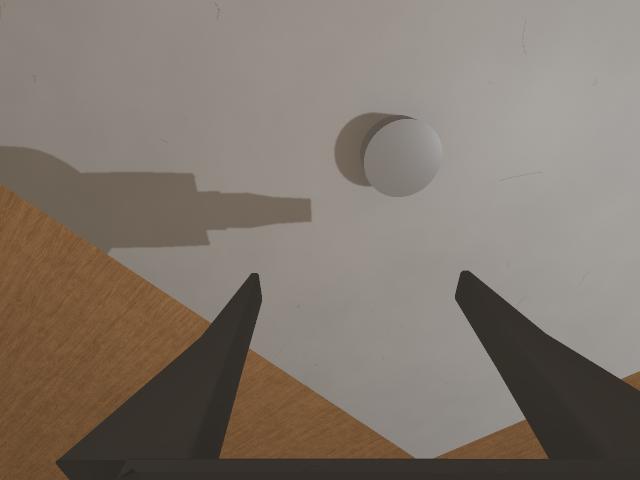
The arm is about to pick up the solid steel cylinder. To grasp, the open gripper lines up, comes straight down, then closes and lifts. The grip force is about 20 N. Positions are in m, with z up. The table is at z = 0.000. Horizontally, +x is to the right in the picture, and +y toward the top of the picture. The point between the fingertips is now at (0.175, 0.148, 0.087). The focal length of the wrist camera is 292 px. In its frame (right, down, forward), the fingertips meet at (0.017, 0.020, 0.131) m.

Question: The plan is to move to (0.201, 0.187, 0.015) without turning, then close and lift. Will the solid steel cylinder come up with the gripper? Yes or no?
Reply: Yes
